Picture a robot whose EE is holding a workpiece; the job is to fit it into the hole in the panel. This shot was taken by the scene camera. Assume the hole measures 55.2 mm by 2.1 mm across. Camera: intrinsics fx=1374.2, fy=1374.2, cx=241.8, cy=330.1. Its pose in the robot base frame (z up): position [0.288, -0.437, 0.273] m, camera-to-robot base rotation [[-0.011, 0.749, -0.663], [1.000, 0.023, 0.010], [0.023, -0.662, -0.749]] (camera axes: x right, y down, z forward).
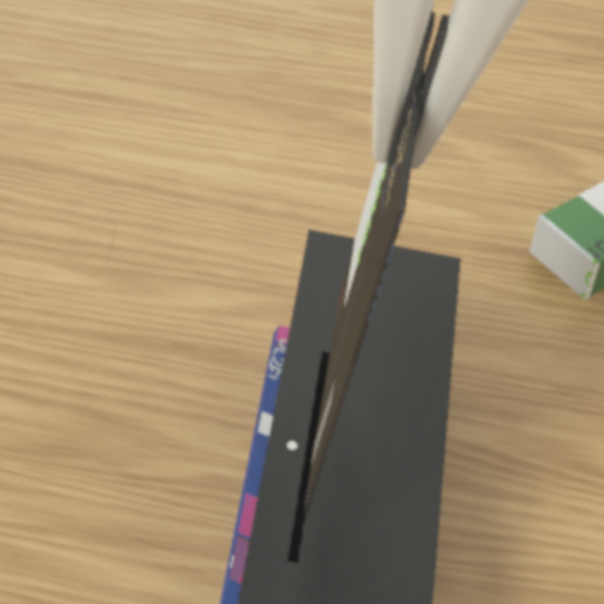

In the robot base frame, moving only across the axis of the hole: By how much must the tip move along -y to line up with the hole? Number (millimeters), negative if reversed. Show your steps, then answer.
Move right ≈ -0.3 mm, along [0.21, 0.98, -0.08]
Move farther from the camera ≈ -0.2 mm, along [-0.98, 0.21, 0.00]
y: -0.3 × 0.98 + -0.2 × 0.21 = -0.3 mm
Final answer: 0.3
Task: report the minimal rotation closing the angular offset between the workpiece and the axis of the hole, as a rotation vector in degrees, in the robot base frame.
[1, -4, 0]
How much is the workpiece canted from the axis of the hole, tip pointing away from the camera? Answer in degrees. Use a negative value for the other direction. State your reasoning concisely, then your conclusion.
If it were straight, the workpiece would be seen about 39° from end-on
It's seen about 35° from end-on
Its rear end leans 39 - 35 = 4° closer to the camera, so its tip points farther from the camera
Final answer: 4
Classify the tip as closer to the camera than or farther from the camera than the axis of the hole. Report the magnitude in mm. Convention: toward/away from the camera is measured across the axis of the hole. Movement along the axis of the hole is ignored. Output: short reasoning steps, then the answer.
Tip at (325, 396), hole at (310, 450)
Gap along the axis ≈ 18.3 mm
Pushed straight in, it lands at (312, 449)
Its miss has a component of 0.8 px farther from the camera
Scale that way ≈ 3.84 px/mm
Offset = 0.8 / 3.84 = 0.2 mm
Final answer: Farther, 0.2 mm
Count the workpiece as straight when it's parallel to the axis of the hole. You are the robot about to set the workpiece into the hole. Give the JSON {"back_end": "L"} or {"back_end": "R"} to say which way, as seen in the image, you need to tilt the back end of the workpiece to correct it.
{"back_end": "L"}
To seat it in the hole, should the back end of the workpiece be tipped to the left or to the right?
left
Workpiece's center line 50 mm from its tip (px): (373, 233)
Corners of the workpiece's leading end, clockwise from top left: (339, 297), (343, 297), (309, 506), (304, 505)
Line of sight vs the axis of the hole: 37°
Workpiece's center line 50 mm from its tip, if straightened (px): (367, 217)
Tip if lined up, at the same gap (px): (323, 396)
